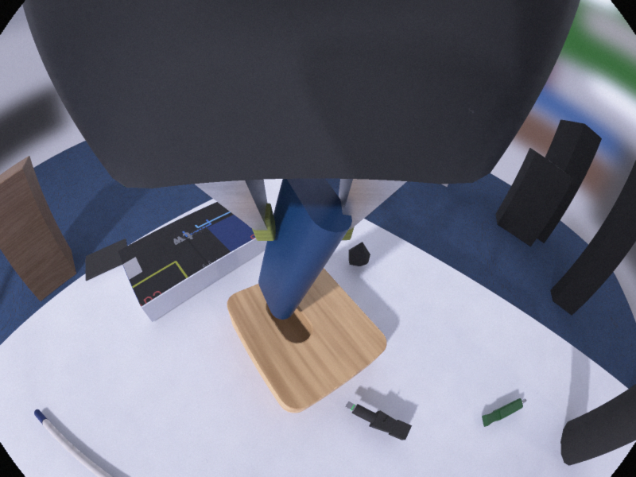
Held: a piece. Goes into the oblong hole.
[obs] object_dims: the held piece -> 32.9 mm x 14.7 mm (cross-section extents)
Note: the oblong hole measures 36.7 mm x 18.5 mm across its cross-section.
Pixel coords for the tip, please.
(275, 295)
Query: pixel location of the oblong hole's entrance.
(289, 317)
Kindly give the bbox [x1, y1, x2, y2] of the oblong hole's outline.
[267, 295, 311, 342]
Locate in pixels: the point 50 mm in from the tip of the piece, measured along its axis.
(293, 250)
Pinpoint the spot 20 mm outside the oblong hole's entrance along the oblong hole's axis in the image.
(290, 300)
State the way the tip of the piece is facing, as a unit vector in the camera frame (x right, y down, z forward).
[-0.30, 0.59, 0.75]
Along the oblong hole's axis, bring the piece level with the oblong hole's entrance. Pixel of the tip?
(275, 304)
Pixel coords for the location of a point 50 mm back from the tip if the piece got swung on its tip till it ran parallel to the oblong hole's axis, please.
(278, 233)
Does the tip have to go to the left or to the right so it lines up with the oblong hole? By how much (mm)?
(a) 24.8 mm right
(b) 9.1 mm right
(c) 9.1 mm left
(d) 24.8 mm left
b
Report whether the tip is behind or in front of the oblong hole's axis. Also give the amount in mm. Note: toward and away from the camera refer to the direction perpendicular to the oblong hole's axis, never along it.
Behind, 9.4 mm
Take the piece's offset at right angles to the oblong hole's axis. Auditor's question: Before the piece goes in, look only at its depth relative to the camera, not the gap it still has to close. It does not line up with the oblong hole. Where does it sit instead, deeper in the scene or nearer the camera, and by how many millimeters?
Deeper in the scene, 9.4 mm
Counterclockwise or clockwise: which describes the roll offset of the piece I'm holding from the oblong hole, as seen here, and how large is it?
Clockwise, 4°.
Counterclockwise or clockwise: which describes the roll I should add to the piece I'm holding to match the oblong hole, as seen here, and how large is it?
Counterclockwise, 4°.
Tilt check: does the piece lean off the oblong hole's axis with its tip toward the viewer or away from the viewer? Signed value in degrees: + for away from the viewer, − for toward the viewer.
+10
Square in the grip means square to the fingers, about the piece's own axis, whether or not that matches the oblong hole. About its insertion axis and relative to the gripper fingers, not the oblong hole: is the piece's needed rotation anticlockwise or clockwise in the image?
clockwise
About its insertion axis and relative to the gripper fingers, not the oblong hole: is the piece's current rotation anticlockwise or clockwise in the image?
anticlockwise
